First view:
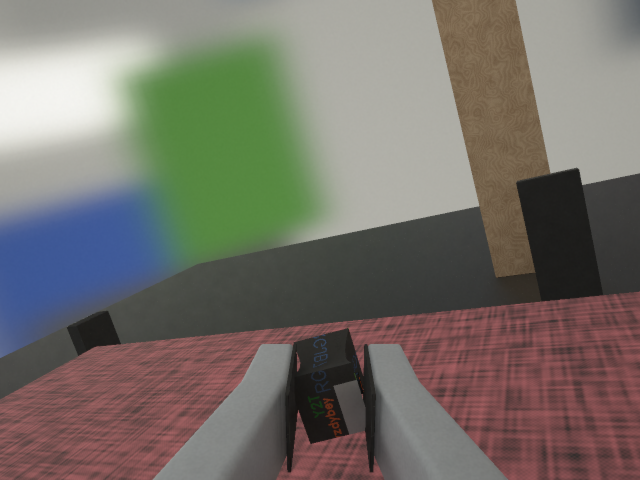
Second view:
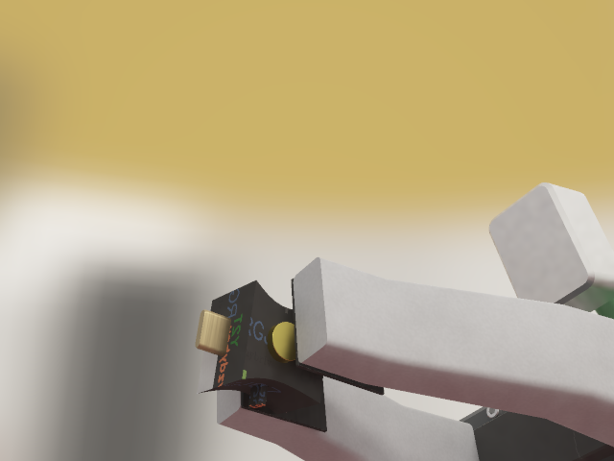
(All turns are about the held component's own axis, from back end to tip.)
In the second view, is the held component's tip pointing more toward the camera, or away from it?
Toward
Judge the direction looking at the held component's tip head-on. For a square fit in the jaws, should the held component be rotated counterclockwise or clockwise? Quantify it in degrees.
16° counterclockwise
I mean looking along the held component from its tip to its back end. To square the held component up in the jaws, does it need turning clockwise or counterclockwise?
Counterclockwise
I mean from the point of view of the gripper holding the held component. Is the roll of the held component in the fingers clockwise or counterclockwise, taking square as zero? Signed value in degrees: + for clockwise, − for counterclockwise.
-16
